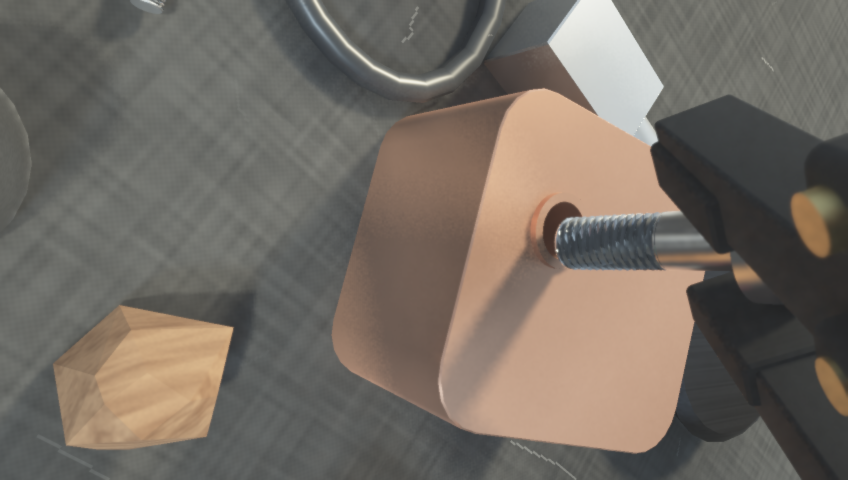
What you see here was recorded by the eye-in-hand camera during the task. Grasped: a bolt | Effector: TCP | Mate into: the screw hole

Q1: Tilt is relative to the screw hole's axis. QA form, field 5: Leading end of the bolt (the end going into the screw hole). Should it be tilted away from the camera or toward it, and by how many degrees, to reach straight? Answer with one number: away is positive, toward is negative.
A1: 6°
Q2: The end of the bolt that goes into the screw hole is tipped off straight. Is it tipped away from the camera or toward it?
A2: toward
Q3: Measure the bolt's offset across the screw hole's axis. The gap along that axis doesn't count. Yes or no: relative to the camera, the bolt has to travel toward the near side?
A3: No
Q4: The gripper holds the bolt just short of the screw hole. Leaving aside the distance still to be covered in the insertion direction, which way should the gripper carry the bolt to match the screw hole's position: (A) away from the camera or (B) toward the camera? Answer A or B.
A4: A
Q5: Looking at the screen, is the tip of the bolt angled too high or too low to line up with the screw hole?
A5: Too low
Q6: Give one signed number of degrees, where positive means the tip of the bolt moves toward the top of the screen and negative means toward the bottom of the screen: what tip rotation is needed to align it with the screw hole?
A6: 5
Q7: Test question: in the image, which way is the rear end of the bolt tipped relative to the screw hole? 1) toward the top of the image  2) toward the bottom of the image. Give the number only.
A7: 1
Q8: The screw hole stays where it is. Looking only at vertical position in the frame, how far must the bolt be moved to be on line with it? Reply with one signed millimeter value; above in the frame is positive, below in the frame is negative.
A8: +2.4 mm
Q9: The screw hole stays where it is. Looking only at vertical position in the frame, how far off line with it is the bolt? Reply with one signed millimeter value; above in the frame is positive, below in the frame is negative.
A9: -2.4 mm
